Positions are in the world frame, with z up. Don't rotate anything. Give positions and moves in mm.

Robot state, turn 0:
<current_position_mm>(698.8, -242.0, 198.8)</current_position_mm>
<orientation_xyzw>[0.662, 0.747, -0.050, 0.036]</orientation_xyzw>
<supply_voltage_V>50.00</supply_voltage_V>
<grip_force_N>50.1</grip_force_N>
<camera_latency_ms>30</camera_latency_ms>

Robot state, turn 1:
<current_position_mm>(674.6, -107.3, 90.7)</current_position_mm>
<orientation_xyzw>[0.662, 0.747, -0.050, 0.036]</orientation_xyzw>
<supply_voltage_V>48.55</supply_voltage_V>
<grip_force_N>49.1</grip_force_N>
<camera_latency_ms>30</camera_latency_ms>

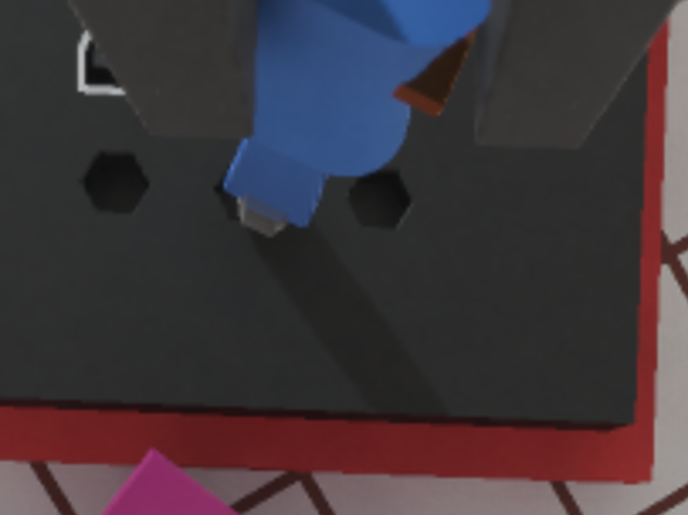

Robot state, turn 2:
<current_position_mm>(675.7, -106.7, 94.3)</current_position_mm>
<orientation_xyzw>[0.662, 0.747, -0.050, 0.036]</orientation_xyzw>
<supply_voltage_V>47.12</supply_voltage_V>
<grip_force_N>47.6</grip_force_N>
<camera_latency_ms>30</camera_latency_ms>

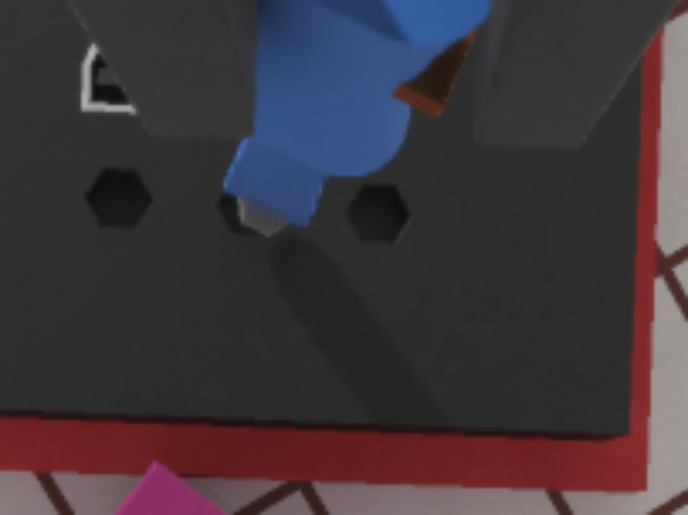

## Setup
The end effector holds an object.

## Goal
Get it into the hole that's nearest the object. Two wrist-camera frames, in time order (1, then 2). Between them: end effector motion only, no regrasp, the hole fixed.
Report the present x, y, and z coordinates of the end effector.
(675.7, -106.7, 94.3)
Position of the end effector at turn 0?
(698.8, -242.0, 198.8)
